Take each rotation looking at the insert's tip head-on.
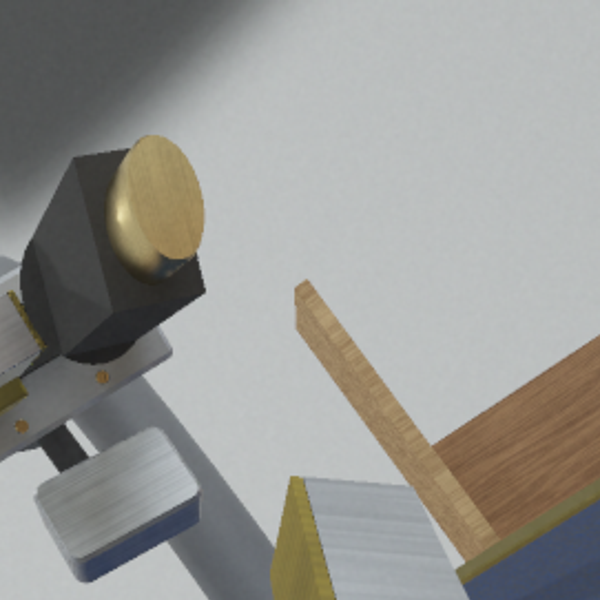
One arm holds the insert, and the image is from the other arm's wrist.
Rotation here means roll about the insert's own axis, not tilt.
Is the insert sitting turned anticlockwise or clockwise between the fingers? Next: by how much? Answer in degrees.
clockwise, 17°

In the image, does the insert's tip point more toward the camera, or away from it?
toward

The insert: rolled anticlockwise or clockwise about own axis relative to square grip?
clockwise
